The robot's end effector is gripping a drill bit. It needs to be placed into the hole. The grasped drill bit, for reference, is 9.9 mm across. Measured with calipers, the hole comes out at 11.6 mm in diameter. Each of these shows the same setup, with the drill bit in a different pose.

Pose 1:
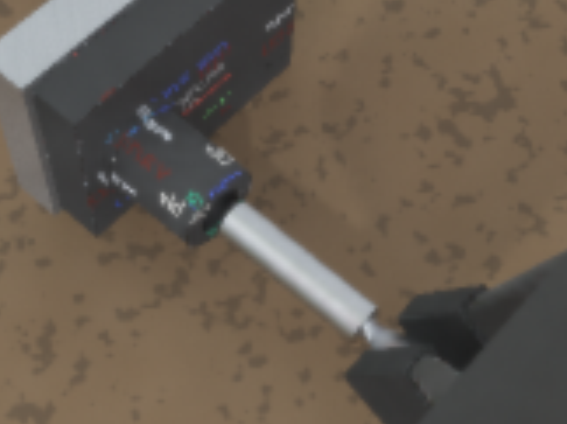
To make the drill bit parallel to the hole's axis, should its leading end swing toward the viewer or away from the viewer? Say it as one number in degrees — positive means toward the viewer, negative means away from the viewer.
0

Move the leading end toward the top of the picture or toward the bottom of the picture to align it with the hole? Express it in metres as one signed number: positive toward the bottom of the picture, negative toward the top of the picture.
0.0002

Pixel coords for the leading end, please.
(230, 216)

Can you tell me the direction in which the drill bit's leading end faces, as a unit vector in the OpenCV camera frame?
[-0.75, -0.60, 0.27]

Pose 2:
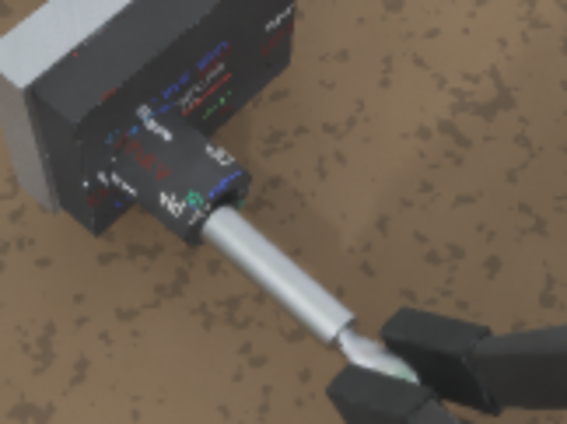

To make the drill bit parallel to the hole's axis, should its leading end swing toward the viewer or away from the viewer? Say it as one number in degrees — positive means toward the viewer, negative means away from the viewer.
3

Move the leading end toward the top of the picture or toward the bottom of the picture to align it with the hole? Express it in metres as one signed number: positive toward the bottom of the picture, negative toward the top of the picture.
-0.0028

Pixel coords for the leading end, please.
(213, 220)

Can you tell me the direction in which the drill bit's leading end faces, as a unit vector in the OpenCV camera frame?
[-0.71, -0.62, 0.33]

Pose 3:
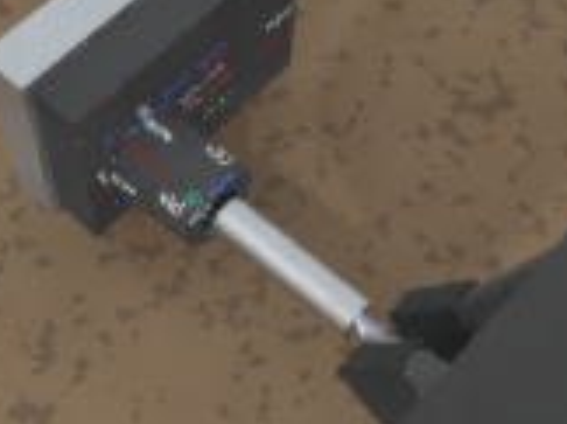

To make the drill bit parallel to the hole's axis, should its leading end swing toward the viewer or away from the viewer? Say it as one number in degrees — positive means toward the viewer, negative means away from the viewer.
0

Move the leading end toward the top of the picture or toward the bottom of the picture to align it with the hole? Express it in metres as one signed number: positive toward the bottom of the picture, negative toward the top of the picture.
0.0000

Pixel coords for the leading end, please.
(223, 212)

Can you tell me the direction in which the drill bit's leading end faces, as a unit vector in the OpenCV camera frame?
[-0.75, -0.60, 0.27]

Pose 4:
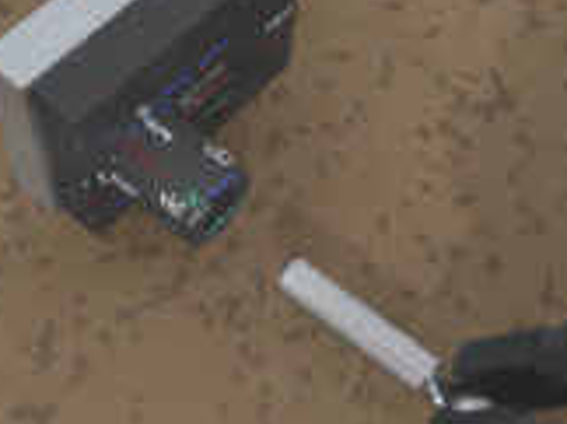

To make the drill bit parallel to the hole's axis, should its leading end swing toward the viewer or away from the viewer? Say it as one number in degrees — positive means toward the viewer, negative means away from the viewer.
-2

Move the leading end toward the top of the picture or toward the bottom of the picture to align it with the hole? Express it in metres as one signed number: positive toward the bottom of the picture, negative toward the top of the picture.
-0.0019

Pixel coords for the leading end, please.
(285, 272)

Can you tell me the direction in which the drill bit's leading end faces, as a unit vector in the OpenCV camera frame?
[-0.78, -0.58, 0.24]

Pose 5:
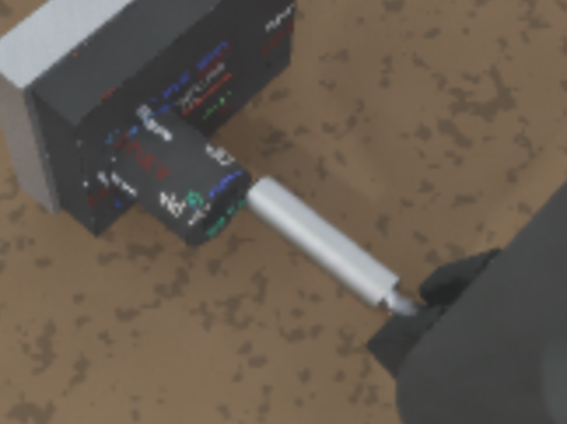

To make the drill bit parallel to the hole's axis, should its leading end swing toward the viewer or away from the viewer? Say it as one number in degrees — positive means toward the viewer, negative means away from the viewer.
0

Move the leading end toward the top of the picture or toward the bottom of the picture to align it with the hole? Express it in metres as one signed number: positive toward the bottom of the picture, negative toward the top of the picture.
0.0083

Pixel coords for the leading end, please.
(254, 190)

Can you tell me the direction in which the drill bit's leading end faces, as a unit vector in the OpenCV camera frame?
[-0.75, -0.60, 0.27]
